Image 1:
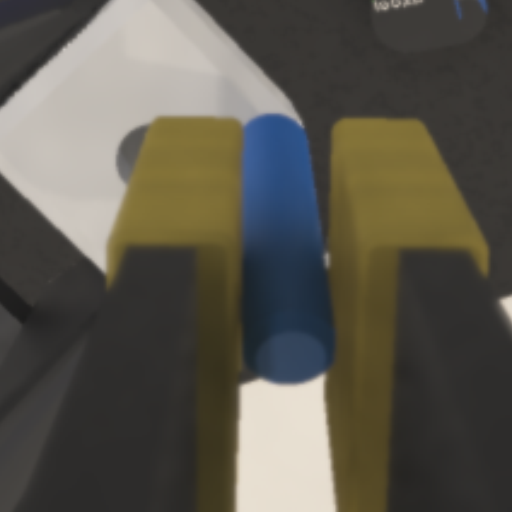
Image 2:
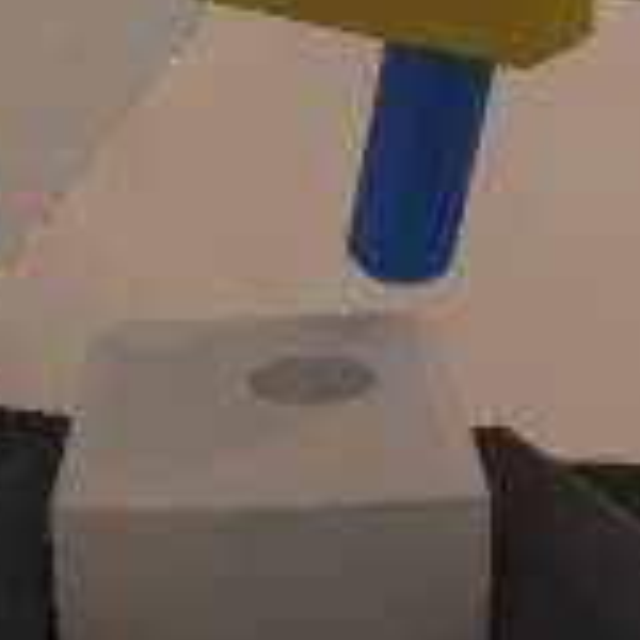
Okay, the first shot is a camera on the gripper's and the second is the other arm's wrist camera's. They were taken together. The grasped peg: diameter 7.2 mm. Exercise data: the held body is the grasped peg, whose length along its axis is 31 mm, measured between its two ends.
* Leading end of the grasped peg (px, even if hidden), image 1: (271, 138)
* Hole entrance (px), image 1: (153, 160)
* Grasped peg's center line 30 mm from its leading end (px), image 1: (290, 349)
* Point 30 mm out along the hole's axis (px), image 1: (144, 271)
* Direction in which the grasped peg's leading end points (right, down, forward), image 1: [-0.04, -0.42, 0.91]
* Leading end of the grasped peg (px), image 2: (396, 265)
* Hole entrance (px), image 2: (313, 379)
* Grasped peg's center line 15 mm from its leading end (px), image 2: (438, 65)
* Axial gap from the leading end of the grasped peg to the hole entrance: 4 mm
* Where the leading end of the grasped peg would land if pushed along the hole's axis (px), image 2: (397, 314)
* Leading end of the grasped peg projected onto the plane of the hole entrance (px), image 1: (268, 130)
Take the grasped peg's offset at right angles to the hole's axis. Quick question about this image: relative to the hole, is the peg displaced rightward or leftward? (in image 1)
It's displaced rightward.
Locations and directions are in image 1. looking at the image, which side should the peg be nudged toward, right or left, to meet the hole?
left
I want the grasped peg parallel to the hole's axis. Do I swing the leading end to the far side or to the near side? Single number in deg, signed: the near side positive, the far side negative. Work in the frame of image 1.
-16
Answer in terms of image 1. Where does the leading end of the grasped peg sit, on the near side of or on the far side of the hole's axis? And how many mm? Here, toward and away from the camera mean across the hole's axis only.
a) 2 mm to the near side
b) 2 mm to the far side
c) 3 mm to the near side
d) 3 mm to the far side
a
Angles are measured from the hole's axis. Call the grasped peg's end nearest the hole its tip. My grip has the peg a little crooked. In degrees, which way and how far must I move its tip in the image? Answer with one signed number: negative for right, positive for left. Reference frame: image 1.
4°
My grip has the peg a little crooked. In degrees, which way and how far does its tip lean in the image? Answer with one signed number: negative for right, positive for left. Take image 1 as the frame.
-4°
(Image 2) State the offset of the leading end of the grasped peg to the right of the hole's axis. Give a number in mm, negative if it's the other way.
5
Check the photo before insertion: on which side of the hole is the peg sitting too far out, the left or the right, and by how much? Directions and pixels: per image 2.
The right, 5 mm
